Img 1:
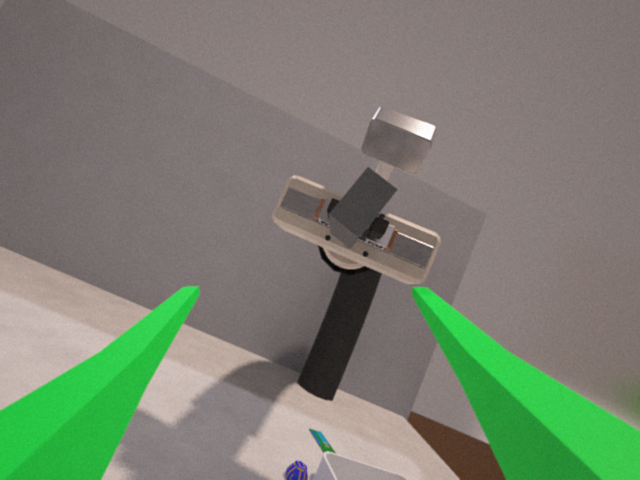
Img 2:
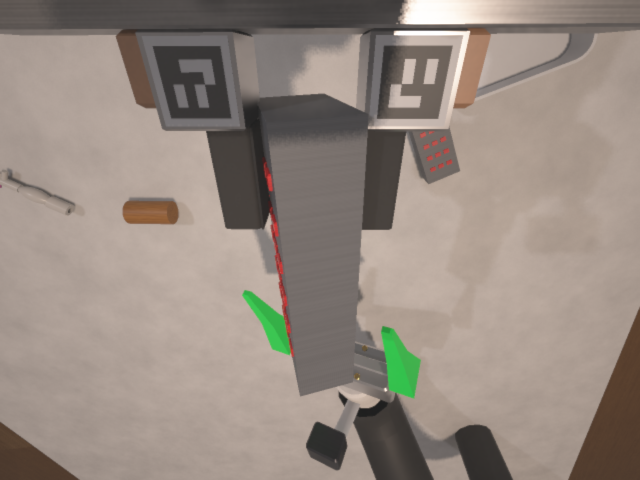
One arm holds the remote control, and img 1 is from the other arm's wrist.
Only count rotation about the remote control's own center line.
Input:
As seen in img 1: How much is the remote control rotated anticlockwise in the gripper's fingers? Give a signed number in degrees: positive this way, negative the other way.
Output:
-15
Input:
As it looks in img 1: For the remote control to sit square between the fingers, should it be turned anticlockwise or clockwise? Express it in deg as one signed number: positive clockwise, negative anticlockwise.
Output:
-15
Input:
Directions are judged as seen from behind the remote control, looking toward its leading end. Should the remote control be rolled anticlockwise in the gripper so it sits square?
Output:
No
